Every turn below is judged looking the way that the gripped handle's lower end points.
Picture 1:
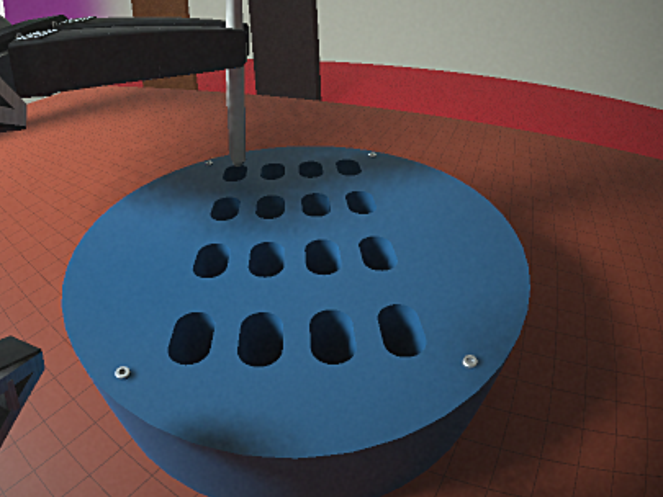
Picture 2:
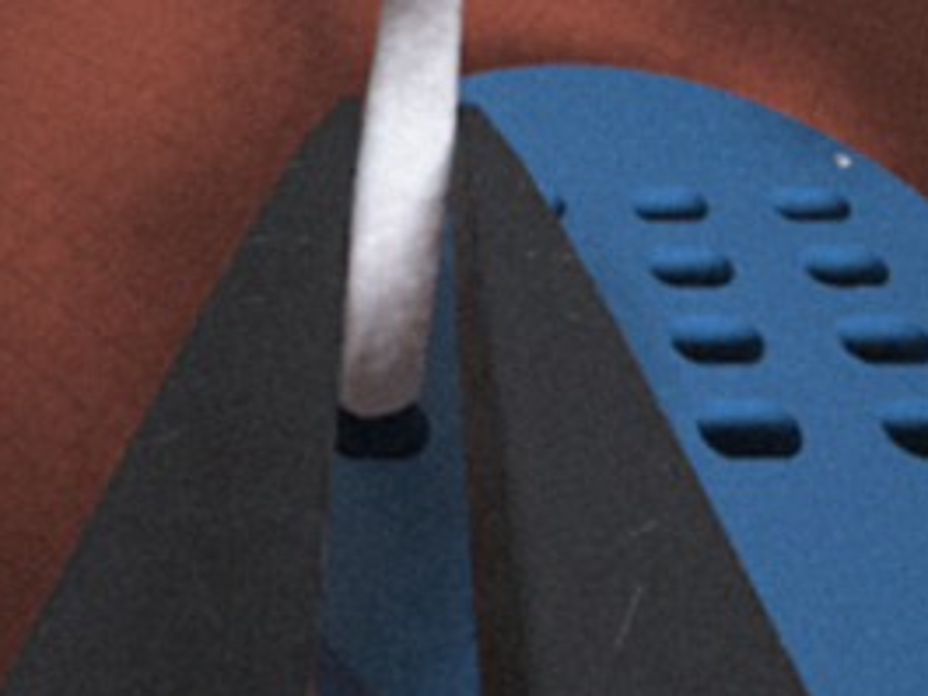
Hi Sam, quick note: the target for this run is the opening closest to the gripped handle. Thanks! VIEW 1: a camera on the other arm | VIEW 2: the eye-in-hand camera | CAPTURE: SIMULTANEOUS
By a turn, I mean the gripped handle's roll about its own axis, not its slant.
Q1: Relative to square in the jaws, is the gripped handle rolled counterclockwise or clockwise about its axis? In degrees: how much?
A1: counterclockwise, 15.8°

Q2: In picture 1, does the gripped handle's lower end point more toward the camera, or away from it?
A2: away

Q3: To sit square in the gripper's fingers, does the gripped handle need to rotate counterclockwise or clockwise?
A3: clockwise

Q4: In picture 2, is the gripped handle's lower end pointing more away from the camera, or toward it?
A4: away
